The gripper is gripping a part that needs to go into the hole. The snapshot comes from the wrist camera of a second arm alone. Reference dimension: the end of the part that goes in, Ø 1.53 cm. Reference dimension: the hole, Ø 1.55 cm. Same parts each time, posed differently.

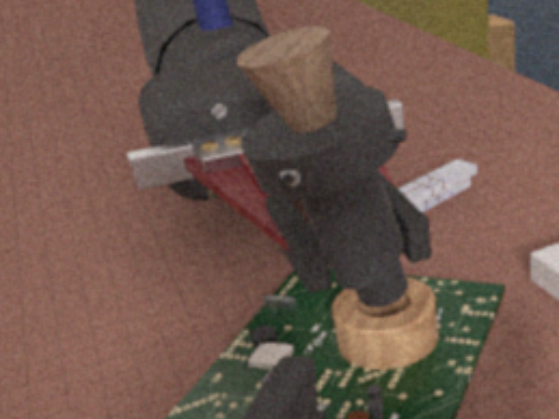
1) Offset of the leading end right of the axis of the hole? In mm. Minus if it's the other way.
0.5
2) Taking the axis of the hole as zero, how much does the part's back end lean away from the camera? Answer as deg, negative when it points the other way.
-3
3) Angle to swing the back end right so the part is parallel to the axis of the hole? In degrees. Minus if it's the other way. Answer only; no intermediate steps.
12
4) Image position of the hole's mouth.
(383, 301)
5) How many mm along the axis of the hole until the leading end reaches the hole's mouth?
4.4 mm

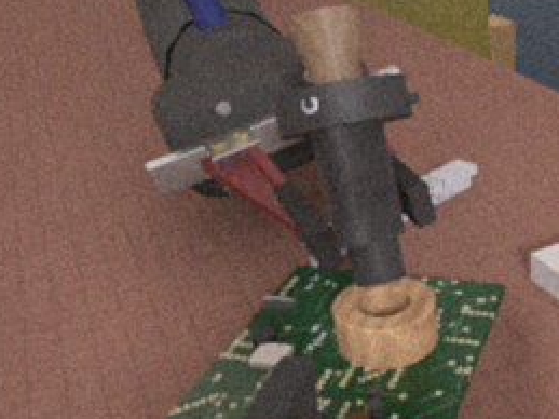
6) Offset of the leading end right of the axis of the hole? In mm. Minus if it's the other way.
0.0
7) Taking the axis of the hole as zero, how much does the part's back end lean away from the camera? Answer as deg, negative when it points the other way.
23
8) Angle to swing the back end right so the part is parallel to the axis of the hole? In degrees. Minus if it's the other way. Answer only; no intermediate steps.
5
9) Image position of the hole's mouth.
(383, 301)
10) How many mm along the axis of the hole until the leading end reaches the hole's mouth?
7.3 mm

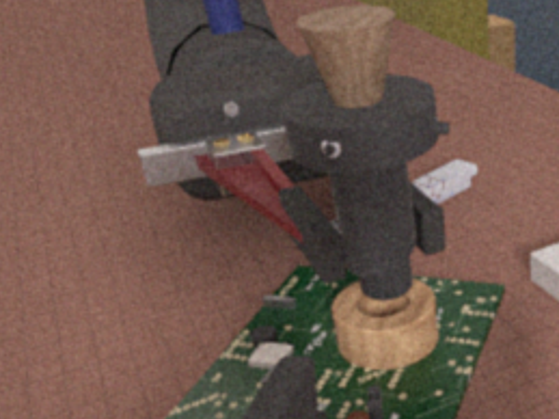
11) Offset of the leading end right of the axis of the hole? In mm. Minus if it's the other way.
1.5
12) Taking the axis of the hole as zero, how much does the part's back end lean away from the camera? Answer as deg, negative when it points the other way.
-2
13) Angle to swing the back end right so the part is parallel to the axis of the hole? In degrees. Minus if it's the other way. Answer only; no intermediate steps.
1
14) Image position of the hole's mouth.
(383, 301)
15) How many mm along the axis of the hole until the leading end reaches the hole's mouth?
8.1 mm

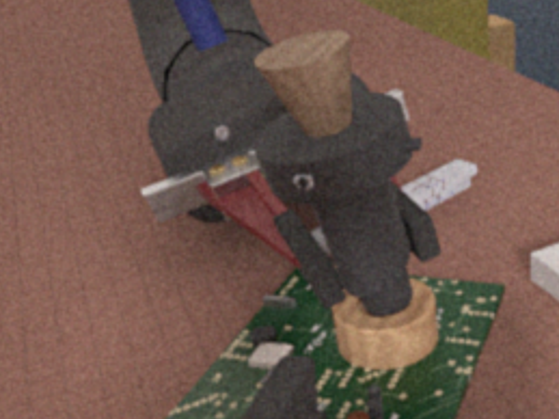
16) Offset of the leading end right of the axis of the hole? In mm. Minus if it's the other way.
1.5
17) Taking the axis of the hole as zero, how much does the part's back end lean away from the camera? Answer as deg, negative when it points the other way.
-3
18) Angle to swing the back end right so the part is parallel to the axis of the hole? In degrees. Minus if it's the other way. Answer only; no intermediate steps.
10
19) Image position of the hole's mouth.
(383, 301)
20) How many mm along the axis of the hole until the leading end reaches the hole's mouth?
3.4 mm

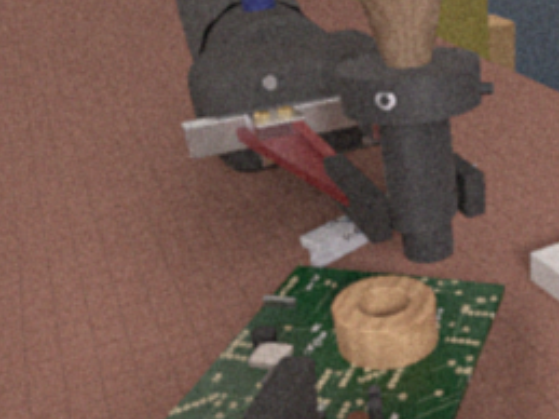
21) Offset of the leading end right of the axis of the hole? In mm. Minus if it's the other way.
14.9
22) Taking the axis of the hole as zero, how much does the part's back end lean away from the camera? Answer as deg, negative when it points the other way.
3
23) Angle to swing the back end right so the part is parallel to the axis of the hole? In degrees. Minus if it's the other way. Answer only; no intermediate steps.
1
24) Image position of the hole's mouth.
(383, 301)
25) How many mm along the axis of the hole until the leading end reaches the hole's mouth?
12.1 mm

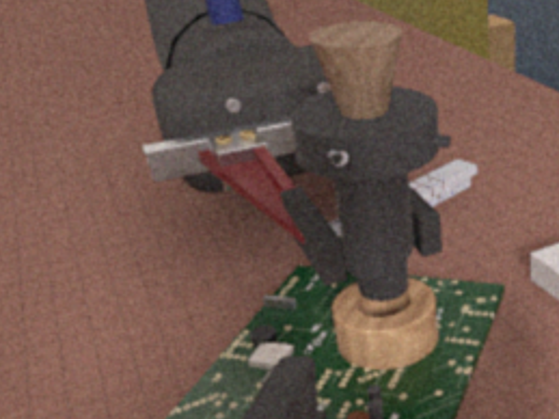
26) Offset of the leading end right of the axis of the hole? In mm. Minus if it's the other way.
0.5
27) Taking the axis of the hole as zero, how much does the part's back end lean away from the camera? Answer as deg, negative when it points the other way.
-2
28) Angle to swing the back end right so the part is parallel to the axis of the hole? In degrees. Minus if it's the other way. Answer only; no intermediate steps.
-1
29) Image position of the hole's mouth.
(383, 301)
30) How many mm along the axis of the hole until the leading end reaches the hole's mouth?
2.6 mm

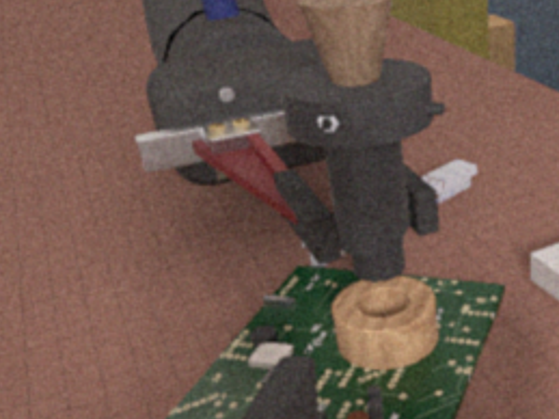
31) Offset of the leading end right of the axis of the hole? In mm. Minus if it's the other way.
0.0
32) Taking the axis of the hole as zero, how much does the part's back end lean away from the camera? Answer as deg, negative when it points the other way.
0
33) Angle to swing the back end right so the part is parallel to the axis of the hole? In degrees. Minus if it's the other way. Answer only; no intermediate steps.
0
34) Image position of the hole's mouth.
(383, 301)
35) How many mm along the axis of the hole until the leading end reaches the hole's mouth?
11.2 mm

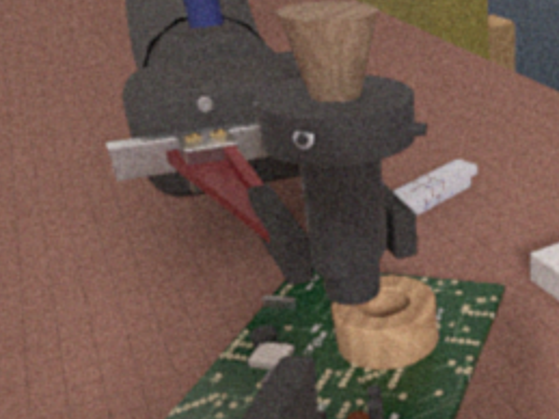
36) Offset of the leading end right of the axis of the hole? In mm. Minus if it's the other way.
-8.1
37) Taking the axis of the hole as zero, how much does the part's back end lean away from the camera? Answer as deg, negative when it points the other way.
1
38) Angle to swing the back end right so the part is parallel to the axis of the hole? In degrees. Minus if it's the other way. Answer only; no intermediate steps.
-3
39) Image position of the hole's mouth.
(383, 301)
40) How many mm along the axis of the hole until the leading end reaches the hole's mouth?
10.2 mm
